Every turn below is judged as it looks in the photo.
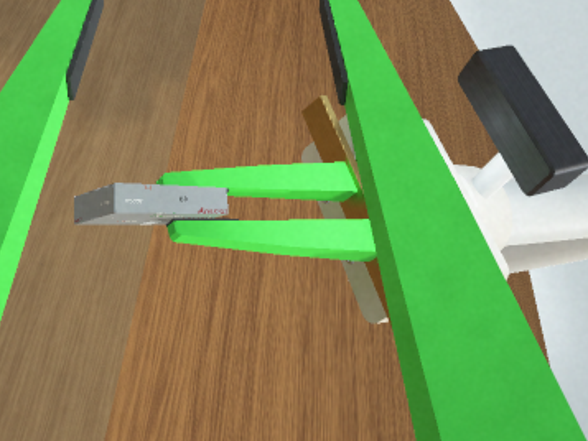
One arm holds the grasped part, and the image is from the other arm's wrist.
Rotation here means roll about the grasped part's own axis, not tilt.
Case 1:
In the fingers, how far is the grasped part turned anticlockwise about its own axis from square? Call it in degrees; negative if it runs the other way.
-18.3
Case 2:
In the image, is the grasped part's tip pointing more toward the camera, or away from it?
toward
